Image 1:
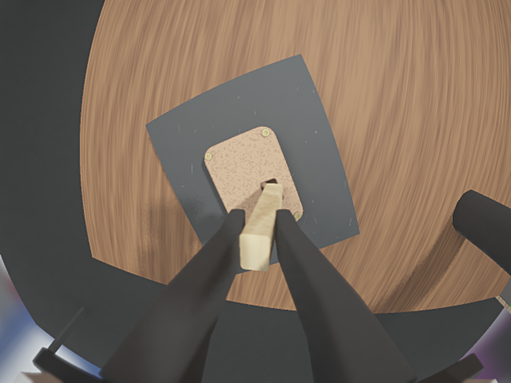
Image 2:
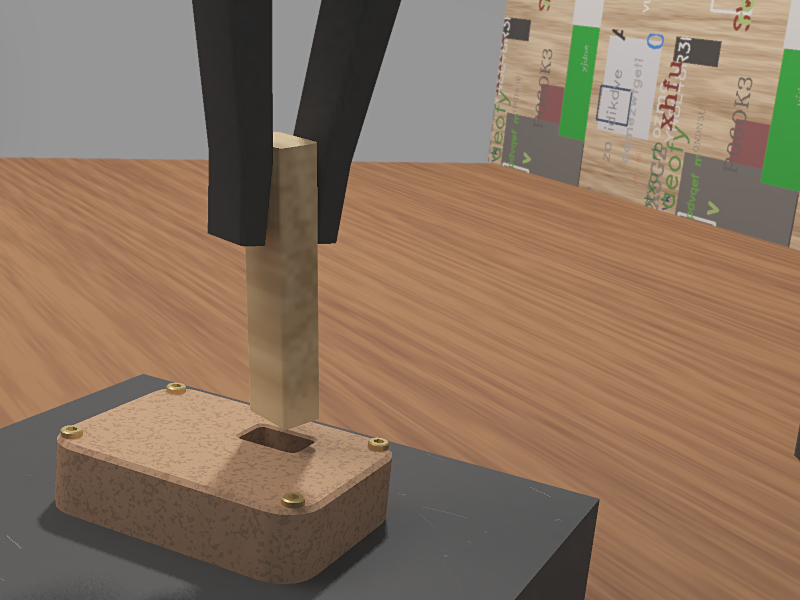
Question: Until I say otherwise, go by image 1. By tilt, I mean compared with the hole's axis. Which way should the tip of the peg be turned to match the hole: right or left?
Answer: Left
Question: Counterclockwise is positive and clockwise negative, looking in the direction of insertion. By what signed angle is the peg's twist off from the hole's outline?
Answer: -22.3°
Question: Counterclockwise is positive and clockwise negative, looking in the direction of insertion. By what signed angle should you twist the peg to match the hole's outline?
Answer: +22.3°
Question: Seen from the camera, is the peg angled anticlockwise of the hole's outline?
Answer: No
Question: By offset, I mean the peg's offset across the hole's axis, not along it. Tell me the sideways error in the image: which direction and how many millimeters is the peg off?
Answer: Right, 1.5 mm
